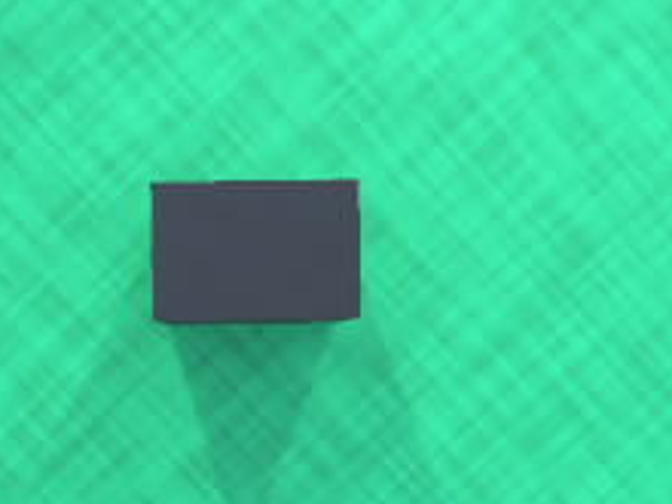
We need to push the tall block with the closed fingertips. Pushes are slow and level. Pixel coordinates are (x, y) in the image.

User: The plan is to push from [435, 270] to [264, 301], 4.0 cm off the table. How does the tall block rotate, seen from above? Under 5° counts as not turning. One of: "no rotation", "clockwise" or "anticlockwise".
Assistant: clockwise
